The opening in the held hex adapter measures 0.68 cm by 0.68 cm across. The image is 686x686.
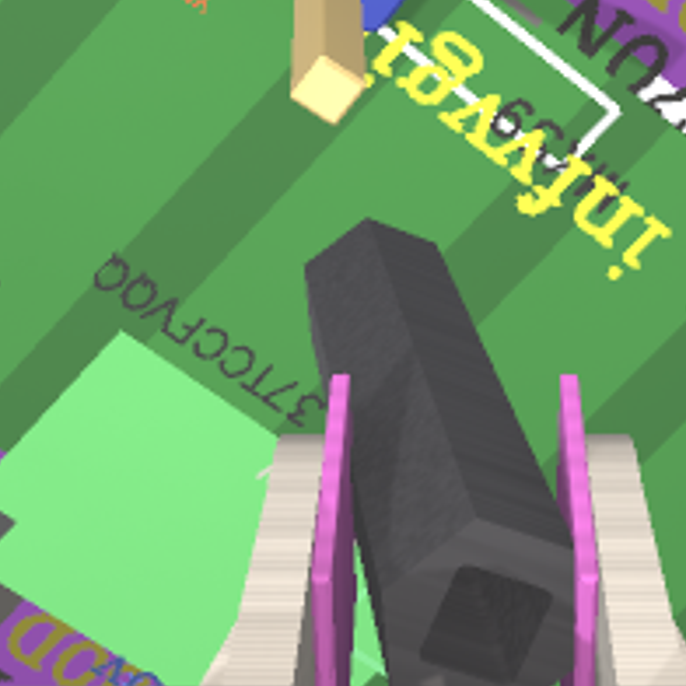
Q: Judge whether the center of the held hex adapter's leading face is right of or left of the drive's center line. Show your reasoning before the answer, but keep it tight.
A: Leading end at (373, 289), drive at (328, 92)
Gap along the axis ≈ 28.8 mm
Pushed straight on, it lands at (365, 145)
Its miss has a component of 34.3 px right
Scale that way ≈ 8.94 px/mm
Offset = 34.3 / 8.94 = 3.8 mm
Answer: right
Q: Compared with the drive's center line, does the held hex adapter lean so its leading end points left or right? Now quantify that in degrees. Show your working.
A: Leading end at (373, 289)
30 mm back along its center line: (429, 457)
If it were straight, that would be at (386, 513)
The difference has a component of 44.7 px right
At about 13.28 px/mm, that's 44.7 / 13.28 = 3.4 mm
Its back end leans asin(3.4 / 30) = 7° that way, so its leading end points left
Answer: 7 degrees left
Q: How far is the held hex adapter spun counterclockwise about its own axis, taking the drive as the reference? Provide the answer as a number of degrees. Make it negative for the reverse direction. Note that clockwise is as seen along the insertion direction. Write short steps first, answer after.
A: Across its leading end, its midline runs from (307, 265) to (438, 312)
Matched to the drive, that would run from (314, 252) to (430, 325)
So it's rolled about 11° counterclockwise
Answer: 11
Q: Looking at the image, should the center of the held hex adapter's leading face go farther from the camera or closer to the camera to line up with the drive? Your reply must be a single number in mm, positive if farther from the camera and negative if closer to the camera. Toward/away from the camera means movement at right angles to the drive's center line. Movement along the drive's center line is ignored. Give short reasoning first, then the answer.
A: Leading end at (373, 289), drive at (328, 92)
Gap along the axis ≈ 28.8 mm
Pushed straight on, it lands at (365, 145)
Its miss has a component of 54.4 px farther from the camera
Scale that way ≈ 8.13 px/mm
Offset = 54.4 / 8.13 = 6.7 mm
Answer: -6.7
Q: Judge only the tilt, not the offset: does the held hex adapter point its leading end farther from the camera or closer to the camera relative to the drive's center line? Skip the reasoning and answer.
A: farther
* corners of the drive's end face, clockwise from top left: (323, 62), (362, 87), (333, 123), (295, 98)
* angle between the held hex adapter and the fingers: 19 degrees
